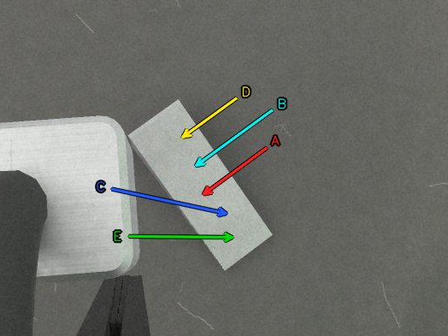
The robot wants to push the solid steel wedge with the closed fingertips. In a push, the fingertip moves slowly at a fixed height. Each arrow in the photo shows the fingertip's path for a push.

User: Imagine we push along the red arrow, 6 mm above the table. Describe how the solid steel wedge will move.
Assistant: It slides, and turns clockwise by about 35° (seen from above).
